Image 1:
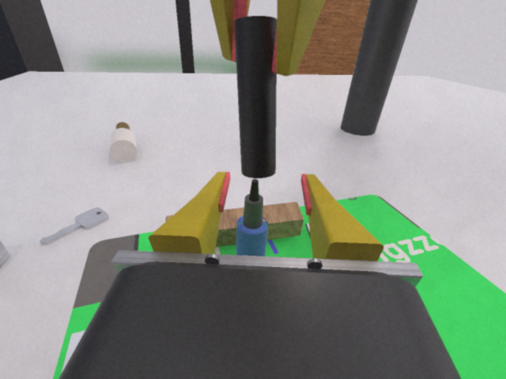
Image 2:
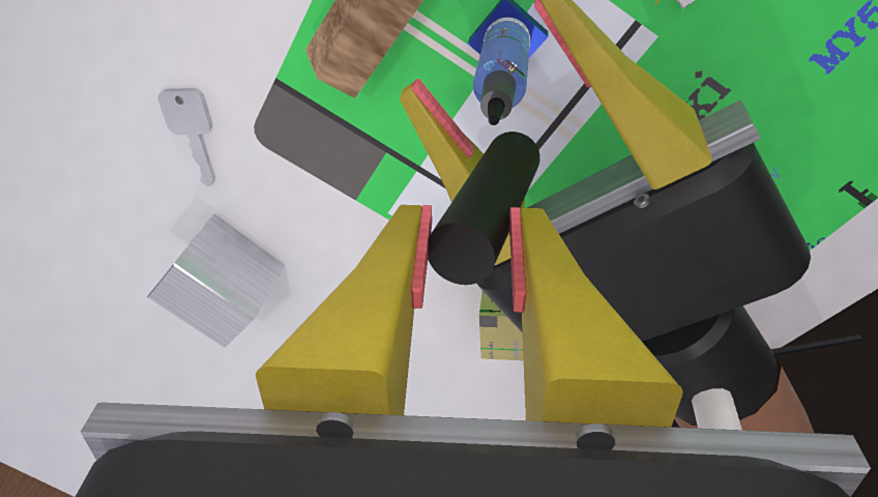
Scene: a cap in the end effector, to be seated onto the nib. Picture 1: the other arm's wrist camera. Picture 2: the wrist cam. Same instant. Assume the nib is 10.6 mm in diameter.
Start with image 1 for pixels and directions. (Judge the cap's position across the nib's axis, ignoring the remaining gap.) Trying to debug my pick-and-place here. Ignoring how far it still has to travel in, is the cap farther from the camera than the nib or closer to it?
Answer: Closer
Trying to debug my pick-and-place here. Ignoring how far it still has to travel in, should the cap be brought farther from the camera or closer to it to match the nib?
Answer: Farther
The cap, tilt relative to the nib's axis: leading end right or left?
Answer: Right
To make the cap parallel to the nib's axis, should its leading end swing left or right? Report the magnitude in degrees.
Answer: 5 degrees left
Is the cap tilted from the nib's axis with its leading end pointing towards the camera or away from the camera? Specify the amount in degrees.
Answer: 9 degrees towards
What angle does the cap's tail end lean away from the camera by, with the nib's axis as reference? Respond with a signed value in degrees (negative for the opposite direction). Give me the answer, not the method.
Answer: 9
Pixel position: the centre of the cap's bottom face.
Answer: (258, 172)
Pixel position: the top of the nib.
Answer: (255, 180)
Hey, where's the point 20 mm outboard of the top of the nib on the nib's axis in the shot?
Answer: (257, 141)
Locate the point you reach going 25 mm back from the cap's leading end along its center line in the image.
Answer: (257, 112)
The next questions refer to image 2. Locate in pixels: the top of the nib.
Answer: (493, 120)
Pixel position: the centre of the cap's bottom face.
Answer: (513, 156)
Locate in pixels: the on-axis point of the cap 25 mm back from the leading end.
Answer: (493, 193)
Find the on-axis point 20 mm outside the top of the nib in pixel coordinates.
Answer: (488, 151)
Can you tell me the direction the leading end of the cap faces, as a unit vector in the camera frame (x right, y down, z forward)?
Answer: [0.30, -0.48, 0.82]
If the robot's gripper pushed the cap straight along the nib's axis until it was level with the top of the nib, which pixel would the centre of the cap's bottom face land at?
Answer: (515, 141)
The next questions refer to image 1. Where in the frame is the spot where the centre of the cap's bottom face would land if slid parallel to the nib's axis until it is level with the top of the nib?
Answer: (257, 190)
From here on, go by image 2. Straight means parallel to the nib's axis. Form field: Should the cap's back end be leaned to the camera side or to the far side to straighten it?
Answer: The back end should be leaned 4° to the far side.
